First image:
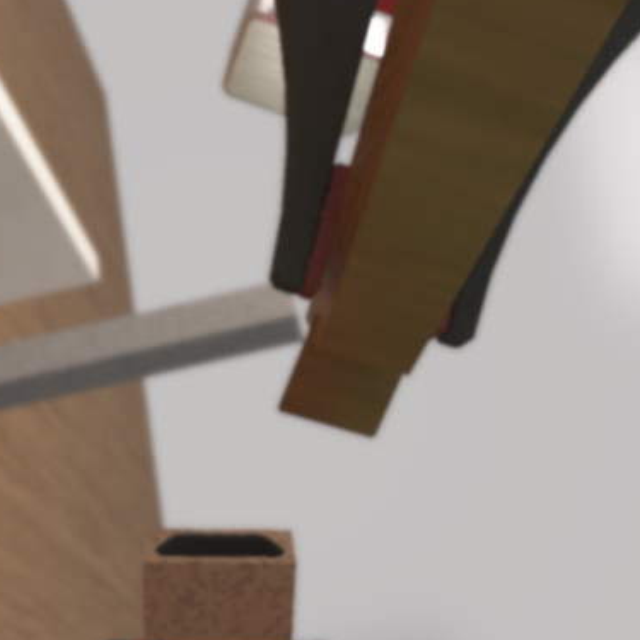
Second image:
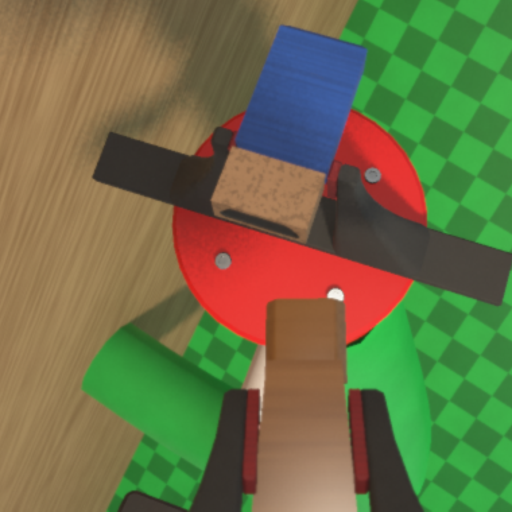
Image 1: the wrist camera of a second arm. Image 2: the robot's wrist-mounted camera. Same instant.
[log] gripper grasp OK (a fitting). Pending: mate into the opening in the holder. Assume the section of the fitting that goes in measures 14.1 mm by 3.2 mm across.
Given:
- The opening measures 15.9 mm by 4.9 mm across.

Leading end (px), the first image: (324, 420)
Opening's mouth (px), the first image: (219, 545)
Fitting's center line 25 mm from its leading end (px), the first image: (397, 247)
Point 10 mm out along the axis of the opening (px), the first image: (221, 476)
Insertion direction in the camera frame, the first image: [-0.02, 0.94, 0.35]
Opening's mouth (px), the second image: (259, 222)
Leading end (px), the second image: (305, 300)
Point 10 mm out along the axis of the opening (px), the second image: (242, 269)
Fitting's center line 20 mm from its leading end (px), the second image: (305, 419)
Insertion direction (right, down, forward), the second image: [0.31, -0.87, 0.38]
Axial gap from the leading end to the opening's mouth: 14.0 mm
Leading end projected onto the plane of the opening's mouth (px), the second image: (328, 228)
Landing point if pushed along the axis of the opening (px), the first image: (318, 513)
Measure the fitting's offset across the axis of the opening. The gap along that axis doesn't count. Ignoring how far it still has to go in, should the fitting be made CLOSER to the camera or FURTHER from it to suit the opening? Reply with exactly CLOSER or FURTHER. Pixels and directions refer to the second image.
FURTHER
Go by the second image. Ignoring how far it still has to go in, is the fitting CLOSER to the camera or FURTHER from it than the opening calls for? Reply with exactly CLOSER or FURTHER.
CLOSER
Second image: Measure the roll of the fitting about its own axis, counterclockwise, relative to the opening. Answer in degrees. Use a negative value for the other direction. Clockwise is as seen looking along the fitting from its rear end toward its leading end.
4
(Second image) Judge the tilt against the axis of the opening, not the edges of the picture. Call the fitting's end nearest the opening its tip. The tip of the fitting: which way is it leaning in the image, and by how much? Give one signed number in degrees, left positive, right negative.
18°
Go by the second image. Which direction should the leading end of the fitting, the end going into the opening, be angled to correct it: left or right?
right
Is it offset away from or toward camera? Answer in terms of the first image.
Away
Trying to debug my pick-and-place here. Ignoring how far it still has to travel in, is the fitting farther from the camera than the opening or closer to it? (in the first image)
Farther
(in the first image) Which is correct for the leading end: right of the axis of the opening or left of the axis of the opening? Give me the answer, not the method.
Right
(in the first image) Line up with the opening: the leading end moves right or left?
Left
